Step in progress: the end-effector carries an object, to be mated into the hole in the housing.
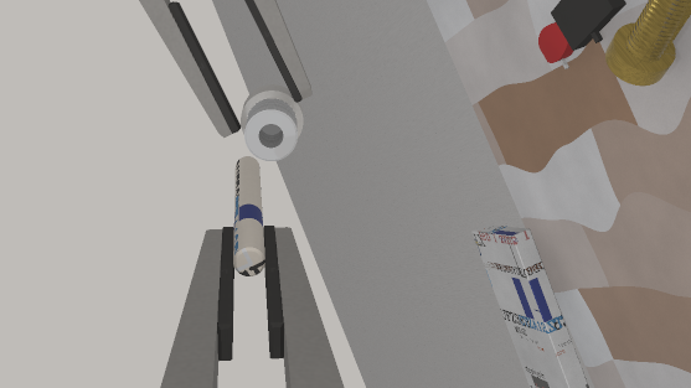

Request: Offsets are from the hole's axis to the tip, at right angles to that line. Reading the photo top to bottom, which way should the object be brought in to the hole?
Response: Toward the top

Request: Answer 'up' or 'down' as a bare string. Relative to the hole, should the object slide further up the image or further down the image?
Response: up

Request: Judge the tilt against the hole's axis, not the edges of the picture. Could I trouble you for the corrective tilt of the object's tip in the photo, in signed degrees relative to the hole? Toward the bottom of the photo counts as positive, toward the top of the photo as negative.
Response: +4°

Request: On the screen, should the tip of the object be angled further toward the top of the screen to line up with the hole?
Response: No

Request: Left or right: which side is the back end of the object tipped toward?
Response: Right

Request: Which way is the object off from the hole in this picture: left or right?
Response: left

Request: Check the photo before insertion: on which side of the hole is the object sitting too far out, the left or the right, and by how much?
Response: The left, 5 mm
